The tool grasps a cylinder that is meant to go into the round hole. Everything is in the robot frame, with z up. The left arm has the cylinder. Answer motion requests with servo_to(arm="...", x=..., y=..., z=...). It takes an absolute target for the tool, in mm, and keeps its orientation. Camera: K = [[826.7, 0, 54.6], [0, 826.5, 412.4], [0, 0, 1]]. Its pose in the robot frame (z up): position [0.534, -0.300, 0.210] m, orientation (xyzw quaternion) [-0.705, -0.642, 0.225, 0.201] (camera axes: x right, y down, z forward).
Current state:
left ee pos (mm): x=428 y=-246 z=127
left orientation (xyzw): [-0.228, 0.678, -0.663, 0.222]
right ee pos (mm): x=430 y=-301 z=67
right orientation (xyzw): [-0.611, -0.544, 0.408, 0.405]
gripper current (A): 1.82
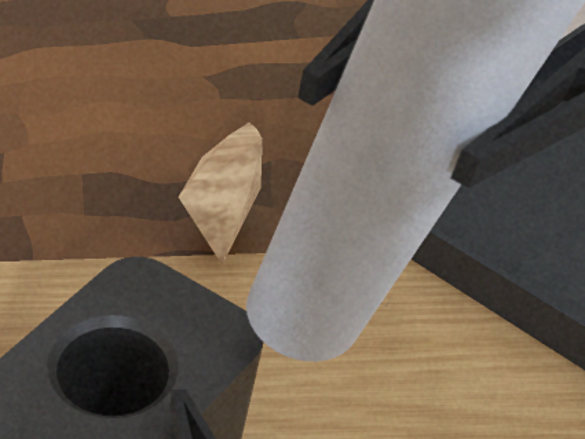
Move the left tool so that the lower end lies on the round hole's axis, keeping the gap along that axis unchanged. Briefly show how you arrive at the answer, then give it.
Now at x=428 y=-246 z=127
Move by x=3 y=-43 z=0
x: 428 + 3 = 431
y: -246 - 43 = -289
z: 127 + 0 = 127
=> servo_to(arm="left", x=431, y=-289, z=127)
